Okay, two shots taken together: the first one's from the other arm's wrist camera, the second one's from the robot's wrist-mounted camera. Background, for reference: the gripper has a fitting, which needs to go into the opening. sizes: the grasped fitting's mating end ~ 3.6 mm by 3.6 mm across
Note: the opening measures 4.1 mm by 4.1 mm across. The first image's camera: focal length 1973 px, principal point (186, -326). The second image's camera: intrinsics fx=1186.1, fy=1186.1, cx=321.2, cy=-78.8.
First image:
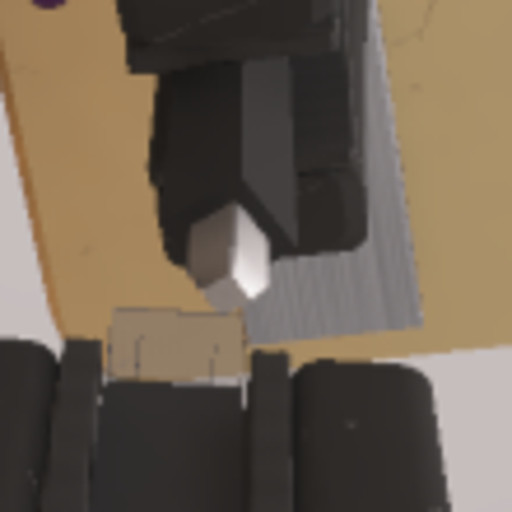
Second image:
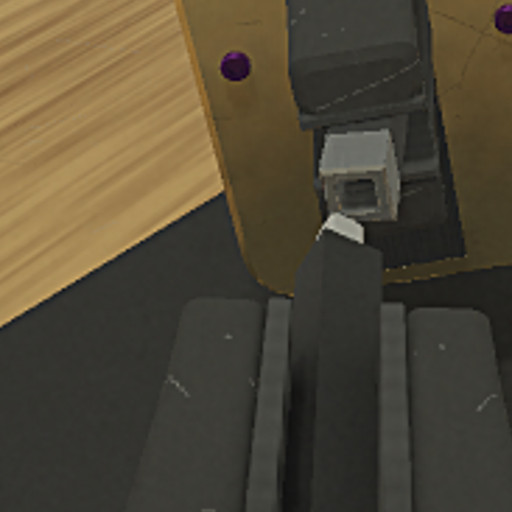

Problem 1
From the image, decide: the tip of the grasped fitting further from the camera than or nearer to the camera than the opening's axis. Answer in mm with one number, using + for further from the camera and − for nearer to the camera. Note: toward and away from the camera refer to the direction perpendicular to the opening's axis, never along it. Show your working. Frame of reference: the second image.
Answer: The second image: tip at (340, 224), opening at (357, 196)
The first image: tip at (226, 295), opening at (175, 364)
Let g be the gap along the axis, d the offset away from the second image's camera, and s the offset to the right in the second image
s ≈ -1.2 mm
In the second image it looks 2.9 mm out along the axis: 0.61 g + 0.79 d + 0.01 s = 2.9
In the first image it looks 3.9 mm out along the axis: 0.54 g - 0.27 d + 0.8 s = 3.9
Solving: g = 7.8 mm, d = -2.4 mm
So: -2.4
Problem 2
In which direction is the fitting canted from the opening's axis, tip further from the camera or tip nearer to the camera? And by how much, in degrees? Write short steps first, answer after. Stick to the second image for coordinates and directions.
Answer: If it were straight, the fitting would be seen about 39° from end-on
It's seen about 37° from end-on
Its rear end leans 39 - 37 = 2° nearer to the camera, so its tip points further from the camera
So: 2° further
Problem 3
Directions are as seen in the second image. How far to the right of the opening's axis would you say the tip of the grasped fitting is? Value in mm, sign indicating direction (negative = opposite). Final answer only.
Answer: -1.2
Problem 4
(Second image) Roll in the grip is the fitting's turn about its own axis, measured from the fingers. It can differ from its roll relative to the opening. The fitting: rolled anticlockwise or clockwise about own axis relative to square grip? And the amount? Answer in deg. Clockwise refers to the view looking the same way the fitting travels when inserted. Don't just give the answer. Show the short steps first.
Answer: Across its tip, its midline runs from (330, 220) to (349, 228)
Square in the fingers, that would run from (329, 223) to (350, 224)
So it's rolled about 26° clockwise
So: 26° clockwise
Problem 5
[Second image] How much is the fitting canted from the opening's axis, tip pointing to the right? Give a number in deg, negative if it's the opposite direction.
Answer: -5
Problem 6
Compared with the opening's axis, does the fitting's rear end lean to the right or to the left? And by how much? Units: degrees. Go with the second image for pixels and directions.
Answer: 5° right
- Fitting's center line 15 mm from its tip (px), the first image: (230, 149)
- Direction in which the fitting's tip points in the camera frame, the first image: [-0.04, 0.33, -0.94]
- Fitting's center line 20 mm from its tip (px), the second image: (334, 376)
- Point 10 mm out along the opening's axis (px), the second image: (346, 260)
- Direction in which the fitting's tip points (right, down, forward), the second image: [0.04, -0.39, 0.92]
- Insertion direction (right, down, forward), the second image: [0.13, -0.41, 0.90]
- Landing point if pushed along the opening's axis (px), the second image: (349, 176)
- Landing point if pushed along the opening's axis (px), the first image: (225, 374)
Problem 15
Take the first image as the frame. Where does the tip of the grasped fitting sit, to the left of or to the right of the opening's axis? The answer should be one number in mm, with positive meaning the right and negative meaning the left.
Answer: +2.7
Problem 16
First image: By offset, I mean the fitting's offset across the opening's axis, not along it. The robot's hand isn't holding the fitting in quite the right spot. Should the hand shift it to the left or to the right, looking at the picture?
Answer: It should shift it to the left.
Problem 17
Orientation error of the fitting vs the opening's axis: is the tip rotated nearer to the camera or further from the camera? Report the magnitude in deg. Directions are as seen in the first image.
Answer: 6° further
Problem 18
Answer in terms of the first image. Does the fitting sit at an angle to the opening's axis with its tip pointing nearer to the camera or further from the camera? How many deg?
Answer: 6° further
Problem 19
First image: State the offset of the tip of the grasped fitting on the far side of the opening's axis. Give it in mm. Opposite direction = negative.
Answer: +0.4
